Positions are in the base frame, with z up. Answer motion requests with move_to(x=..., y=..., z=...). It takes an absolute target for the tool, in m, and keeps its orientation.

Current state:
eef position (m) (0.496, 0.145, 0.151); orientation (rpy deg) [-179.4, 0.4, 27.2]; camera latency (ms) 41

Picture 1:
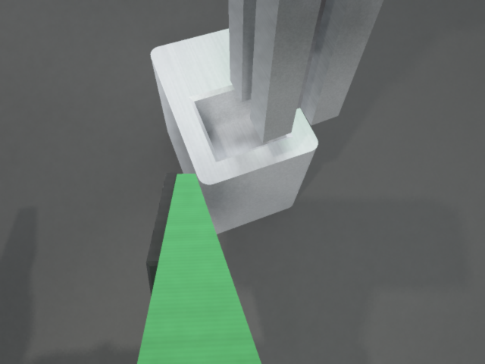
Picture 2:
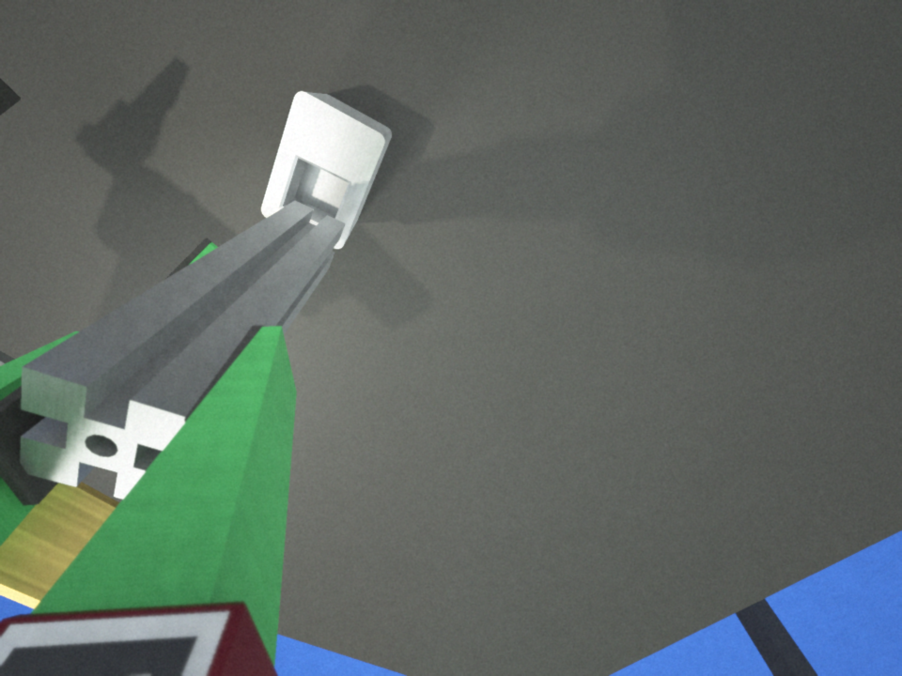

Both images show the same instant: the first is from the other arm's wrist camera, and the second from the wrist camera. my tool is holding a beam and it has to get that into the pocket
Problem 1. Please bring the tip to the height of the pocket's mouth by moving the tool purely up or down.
move_to(x=0.496, y=0.145, z=0.133)
